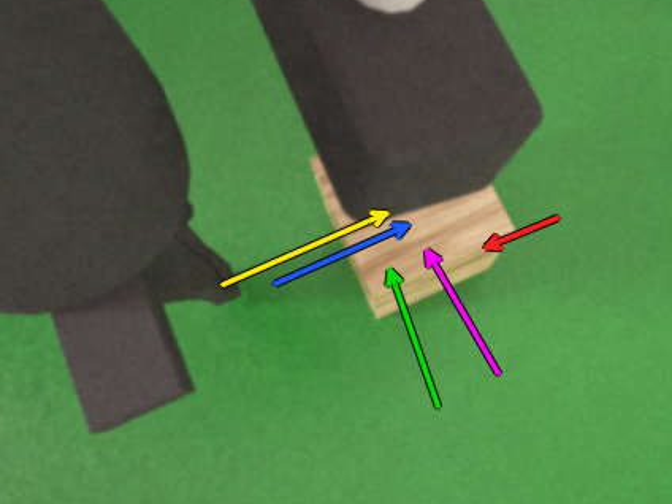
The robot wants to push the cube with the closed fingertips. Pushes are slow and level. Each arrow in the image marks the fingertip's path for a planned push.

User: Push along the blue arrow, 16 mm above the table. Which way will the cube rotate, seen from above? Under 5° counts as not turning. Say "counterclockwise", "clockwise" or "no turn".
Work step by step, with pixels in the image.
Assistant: The push goes from (275, 283) to (407, 225).
In the image, it goes mostly right.
The center of mass is at (408, 219). Projected to the push's height, it's at (408, 226).
The push's line passes through the center of mass.
Pushing right, through the center of mass, slides it with almost no turn.
Answer: no turn
